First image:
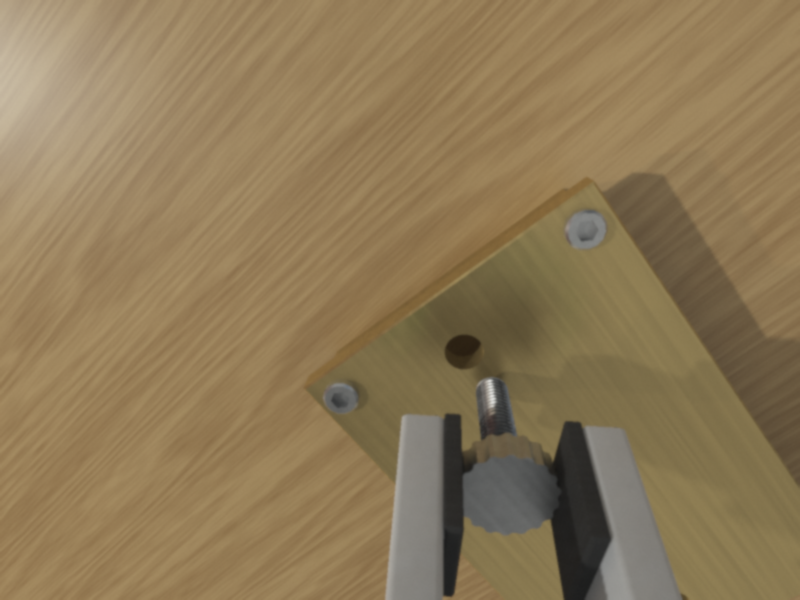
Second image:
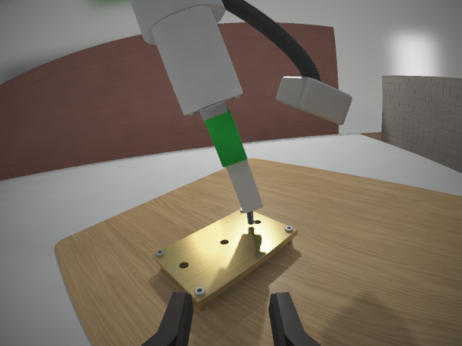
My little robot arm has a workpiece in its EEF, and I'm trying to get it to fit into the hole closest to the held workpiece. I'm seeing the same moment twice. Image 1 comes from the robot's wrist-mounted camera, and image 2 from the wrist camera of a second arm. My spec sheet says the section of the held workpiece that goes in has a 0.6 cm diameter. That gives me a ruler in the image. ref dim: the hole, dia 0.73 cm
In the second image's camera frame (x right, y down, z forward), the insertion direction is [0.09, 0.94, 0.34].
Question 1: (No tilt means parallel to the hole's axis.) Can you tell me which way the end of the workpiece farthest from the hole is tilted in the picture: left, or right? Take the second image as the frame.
Left
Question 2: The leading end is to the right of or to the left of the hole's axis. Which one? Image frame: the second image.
Left
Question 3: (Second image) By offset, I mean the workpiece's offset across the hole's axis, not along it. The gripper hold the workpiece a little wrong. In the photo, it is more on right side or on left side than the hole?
Left side
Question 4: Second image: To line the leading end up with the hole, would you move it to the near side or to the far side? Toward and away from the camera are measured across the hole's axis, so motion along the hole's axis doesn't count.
Far side
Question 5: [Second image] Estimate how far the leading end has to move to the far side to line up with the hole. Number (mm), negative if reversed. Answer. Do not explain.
5.9
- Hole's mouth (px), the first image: (464, 352)
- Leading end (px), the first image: (491, 390)
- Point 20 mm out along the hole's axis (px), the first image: (469, 412)
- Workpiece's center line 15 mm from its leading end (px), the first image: (499, 442)
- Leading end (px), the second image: (251, 223)
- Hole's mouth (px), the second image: (257, 222)
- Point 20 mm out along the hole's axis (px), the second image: (256, 202)
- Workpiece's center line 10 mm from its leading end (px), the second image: (249, 213)
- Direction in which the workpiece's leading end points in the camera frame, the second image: [0.13, 0.93, 0.34]
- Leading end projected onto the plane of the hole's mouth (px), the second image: (251, 226)
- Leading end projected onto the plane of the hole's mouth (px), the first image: (490, 382)
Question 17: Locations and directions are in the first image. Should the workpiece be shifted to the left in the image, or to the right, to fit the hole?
It should be shifted to the left.
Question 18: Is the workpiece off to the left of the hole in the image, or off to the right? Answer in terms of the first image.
It's off to the right.
